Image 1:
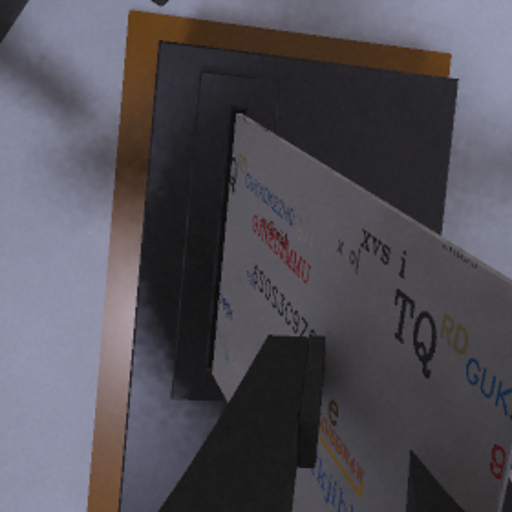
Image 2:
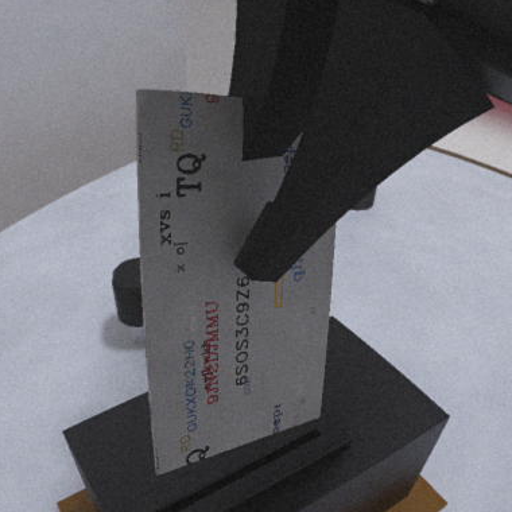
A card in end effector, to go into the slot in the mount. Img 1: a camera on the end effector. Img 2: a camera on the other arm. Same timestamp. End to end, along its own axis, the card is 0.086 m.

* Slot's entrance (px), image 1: (225, 240)
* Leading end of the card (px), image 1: (225, 249)
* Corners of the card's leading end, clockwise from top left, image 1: (235, 120), (240, 120), (216, 366), (212, 367)
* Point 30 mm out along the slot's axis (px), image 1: (225, 263)
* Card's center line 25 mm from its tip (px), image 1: (269, 301)
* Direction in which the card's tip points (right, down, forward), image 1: [-0.46, -0.29, 0.84]
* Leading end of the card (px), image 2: (246, 442)
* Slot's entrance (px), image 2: (244, 469)
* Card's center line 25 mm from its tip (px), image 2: (248, 355)
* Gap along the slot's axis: 12.4 mm
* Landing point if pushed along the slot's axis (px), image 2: (245, 469)
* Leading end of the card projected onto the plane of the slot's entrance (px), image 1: (225, 240)

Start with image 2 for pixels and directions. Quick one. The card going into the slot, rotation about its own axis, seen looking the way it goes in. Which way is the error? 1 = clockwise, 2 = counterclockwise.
2

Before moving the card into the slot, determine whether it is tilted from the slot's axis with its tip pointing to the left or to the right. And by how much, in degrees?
1° right

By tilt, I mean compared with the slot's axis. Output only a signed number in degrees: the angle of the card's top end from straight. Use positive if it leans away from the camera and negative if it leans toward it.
21

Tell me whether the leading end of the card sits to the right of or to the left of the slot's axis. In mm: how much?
0.1 mm right

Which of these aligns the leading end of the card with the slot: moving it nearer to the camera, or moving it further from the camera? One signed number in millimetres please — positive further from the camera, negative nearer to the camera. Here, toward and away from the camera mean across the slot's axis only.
0.0

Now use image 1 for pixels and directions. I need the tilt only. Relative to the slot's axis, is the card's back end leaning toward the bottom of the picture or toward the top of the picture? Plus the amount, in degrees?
13° down

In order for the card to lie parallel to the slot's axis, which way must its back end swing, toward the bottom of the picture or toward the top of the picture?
Up
